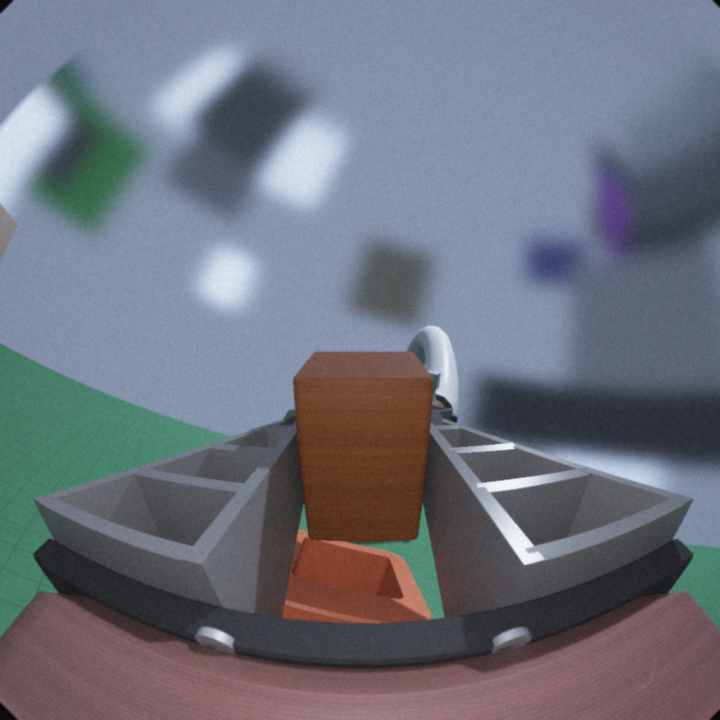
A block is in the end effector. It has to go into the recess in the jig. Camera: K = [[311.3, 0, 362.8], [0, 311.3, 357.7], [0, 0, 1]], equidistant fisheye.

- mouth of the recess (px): (347,566)
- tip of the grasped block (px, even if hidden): (363,508)
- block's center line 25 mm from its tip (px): (363,444)
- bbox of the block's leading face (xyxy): [309, 481, 416, 539]
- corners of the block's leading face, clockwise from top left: (321,481), (404,481), (416,539), (309,539)
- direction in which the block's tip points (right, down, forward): [0.00, 0.98, 0.21]
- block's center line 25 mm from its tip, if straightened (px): (383,438)

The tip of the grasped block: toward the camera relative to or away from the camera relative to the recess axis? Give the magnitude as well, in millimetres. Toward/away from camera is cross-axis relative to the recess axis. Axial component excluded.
4.8 mm away

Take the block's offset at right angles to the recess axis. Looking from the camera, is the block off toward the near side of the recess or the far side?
Far side

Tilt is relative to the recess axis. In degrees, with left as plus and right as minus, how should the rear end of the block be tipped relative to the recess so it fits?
-12°

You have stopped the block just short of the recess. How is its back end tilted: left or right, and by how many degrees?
Left, 12°

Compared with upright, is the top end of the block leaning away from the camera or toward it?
toward

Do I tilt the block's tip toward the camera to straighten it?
Yes.

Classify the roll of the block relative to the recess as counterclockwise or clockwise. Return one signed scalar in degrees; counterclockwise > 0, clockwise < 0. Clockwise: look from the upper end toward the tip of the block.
0

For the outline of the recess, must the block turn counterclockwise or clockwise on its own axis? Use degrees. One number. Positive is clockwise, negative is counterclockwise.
0
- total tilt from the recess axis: 30°
